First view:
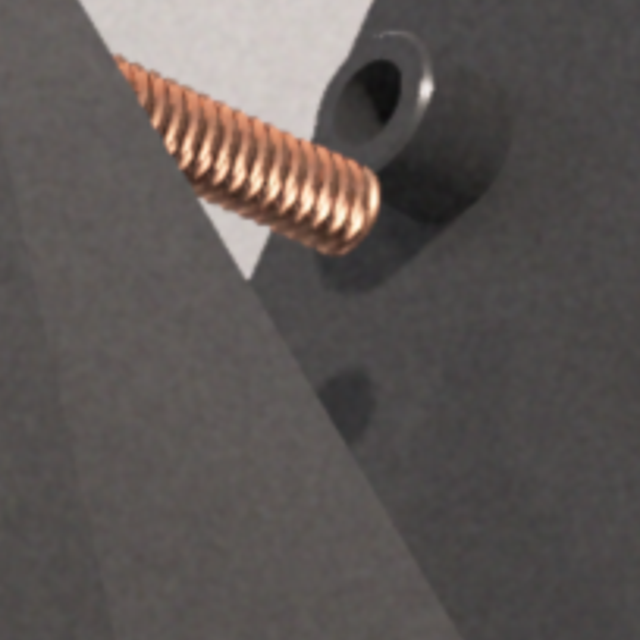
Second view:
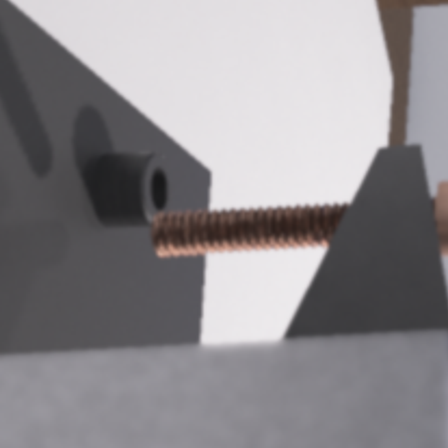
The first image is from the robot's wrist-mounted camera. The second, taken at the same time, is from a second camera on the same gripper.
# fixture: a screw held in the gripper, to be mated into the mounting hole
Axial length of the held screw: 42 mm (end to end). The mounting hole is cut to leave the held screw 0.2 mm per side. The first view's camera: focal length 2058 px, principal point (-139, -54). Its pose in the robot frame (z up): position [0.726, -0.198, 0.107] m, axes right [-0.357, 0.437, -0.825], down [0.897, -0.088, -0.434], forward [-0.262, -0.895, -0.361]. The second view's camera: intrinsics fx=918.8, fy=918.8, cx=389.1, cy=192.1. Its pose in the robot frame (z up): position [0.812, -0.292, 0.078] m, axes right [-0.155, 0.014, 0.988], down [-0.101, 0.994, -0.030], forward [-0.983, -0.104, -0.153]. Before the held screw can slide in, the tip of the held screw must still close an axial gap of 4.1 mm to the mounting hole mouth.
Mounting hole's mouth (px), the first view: (367, 102)
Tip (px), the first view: (349, 212)
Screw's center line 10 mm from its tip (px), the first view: (220, 154)
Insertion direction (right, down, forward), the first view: [0.83, 0.43, 0.36]
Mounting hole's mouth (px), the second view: (159, 189)
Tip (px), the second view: (159, 234)
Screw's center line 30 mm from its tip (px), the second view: (382, 222)
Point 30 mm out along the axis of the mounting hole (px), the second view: (365, 182)
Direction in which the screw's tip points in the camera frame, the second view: [-0.98, 0.06, 0.20]
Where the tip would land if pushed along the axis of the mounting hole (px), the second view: (130, 234)
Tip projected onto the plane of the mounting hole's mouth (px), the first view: (398, 237)
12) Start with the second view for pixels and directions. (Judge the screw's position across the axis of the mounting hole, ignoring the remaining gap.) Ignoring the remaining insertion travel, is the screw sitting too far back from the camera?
No.
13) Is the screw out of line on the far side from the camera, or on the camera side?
On the camera side, 10 mm.
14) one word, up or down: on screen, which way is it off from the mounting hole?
down
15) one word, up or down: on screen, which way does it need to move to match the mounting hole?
up
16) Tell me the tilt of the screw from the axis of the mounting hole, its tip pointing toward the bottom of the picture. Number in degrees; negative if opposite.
+2
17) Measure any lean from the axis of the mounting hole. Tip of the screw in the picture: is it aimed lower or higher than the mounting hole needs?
lower
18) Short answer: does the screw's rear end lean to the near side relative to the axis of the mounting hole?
Yes
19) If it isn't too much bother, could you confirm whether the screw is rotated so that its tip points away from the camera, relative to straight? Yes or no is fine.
Yes
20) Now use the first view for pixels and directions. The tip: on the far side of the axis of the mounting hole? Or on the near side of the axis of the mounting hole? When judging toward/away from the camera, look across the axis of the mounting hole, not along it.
Near side
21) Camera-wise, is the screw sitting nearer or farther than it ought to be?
nearer
